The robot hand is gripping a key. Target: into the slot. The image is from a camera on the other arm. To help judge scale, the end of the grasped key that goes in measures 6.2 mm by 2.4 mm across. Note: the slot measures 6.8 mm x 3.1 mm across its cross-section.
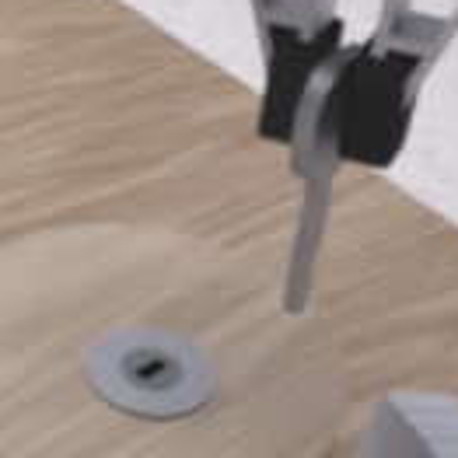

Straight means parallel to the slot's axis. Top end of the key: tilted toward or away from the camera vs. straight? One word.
away
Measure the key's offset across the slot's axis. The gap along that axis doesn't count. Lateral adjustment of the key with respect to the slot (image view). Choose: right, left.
Left
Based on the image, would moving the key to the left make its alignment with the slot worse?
No
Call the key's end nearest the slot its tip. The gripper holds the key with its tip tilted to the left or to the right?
The tip is tilted to the right.
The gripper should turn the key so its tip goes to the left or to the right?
So the tip goes to the left.
